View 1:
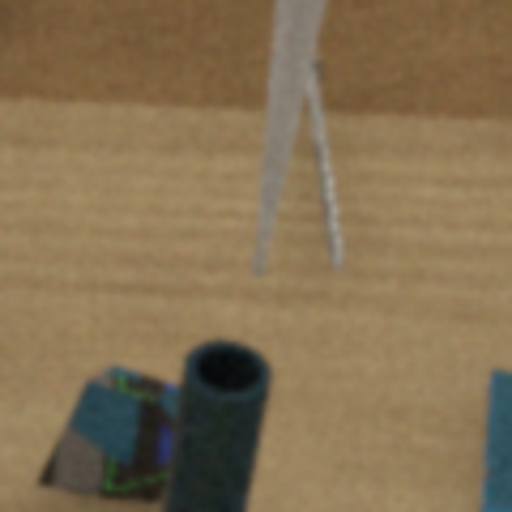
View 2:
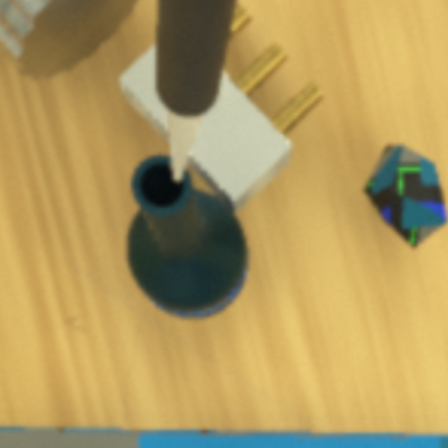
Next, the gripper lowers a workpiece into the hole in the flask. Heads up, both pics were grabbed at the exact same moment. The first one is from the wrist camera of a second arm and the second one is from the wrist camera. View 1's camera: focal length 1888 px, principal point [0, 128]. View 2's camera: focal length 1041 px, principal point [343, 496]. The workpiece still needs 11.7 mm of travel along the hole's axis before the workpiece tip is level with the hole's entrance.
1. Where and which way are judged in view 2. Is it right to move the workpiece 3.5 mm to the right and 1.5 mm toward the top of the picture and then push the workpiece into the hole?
No. That move goes the wrong way. Swing the workpiece's rear end 6.1° to the left, pivoting on its leading end. Move the workpiece 3.5 mm to the left and 1.5 mm toward the top of the picture. Then push it straight in.

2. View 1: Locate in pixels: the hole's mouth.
[227, 370]

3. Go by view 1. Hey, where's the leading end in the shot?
[258, 274]

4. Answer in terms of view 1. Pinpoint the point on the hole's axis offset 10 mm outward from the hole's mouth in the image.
[238, 303]

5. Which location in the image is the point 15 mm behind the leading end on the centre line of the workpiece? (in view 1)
[276, 158]

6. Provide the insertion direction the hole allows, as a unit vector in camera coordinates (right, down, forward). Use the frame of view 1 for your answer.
[-0.05, 0.81, 0.59]

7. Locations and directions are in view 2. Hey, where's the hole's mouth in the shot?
[161, 185]

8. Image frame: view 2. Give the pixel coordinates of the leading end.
[177, 177]

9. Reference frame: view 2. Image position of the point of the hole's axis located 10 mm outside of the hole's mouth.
[155, 169]

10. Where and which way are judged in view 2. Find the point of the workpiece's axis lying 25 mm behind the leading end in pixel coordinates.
[182, 127]

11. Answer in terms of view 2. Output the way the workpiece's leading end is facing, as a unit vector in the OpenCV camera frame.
[-0.18, -0.04, 0.98]

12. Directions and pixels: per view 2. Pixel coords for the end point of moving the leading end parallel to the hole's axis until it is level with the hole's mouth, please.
[183, 194]

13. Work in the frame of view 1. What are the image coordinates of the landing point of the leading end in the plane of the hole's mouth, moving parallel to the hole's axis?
[244, 352]

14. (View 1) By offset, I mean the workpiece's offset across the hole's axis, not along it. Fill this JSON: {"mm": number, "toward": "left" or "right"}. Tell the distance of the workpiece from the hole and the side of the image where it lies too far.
{"mm": 1.6, "toward": "right"}

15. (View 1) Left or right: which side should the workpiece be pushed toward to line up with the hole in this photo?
left
